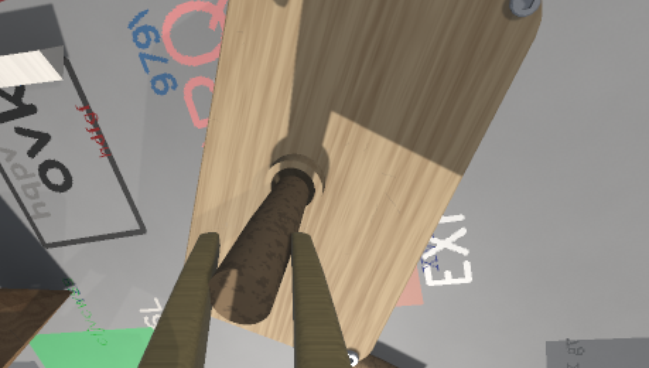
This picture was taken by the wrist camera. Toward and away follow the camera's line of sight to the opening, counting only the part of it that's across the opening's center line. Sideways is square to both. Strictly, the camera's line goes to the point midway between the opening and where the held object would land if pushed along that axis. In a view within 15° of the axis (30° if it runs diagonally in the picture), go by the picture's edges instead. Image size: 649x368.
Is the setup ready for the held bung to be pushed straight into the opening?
Yes. It's lined up and straight, so slide it straight in.
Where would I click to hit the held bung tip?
(291, 191)
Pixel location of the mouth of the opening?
(292, 188)
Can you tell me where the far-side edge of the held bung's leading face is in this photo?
(285, 205)
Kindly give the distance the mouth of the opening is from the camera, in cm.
11.6 cm
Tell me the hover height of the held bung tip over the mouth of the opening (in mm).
2.0 mm
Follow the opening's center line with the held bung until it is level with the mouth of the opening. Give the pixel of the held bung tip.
(293, 188)
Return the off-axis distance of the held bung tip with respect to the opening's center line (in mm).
0.3 mm
